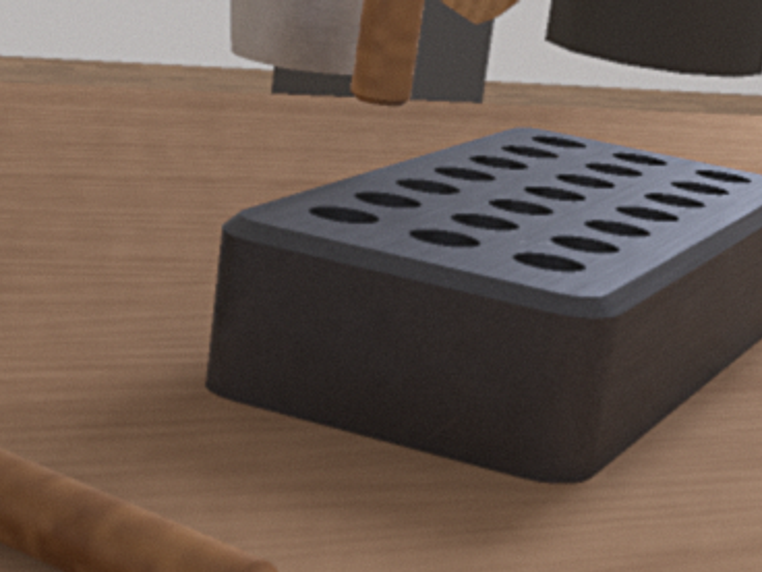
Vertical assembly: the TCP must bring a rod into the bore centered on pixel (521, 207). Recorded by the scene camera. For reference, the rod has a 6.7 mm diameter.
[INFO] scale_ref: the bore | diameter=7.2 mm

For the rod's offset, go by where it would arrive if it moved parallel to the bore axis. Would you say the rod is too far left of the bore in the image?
Yes
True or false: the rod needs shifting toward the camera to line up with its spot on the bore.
True
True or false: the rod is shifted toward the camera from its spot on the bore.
False
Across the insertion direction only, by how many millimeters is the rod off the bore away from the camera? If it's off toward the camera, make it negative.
+11.6 mm
